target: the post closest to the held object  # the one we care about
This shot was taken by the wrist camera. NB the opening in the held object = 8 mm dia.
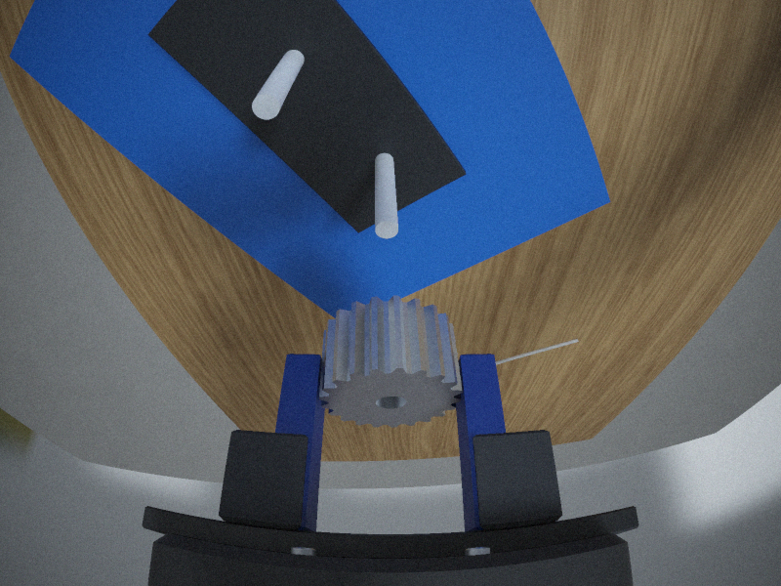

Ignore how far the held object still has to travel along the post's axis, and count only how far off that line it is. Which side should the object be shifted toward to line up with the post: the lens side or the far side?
the lens side

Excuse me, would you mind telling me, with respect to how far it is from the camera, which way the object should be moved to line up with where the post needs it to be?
Nearer the camera

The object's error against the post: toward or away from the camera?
Away
